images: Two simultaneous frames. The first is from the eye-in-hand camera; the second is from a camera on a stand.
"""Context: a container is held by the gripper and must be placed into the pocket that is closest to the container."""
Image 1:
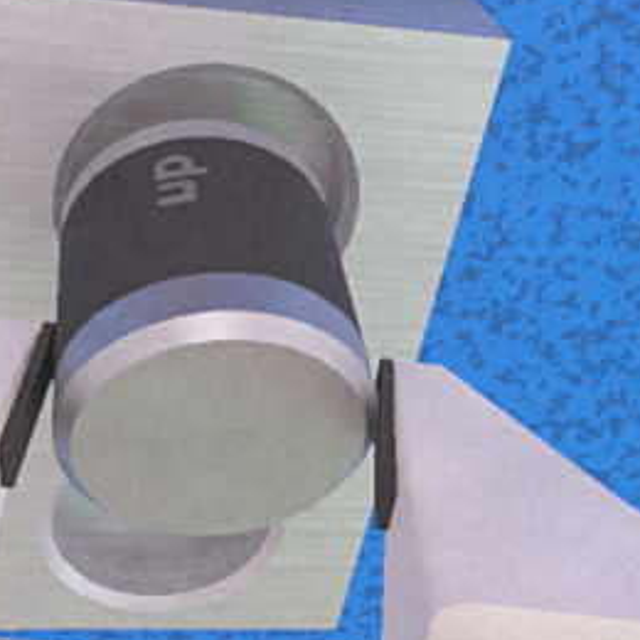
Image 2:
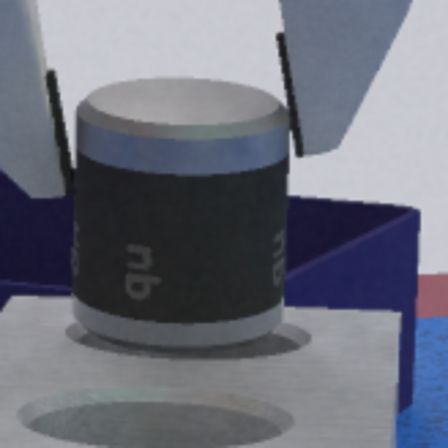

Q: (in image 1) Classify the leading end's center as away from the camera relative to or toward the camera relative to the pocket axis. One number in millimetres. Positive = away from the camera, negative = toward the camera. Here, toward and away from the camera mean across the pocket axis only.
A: 1

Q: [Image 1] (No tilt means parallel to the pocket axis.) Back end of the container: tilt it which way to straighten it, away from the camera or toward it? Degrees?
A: Toward the camera, 7°
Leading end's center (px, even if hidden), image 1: (194, 226)
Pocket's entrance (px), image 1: (208, 210)
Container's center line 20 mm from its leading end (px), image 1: (205, 321)
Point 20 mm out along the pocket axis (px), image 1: (221, 288)
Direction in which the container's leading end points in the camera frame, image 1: [-0.11, -0.67, 0.73]
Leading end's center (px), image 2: (177, 323)
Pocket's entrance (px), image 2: (188, 334)
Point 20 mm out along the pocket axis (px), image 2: (191, 223)
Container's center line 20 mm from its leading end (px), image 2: (180, 215)
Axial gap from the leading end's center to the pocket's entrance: 2 mm
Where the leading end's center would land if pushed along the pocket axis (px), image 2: (177, 335)
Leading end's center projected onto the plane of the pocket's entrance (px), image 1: (193, 218)
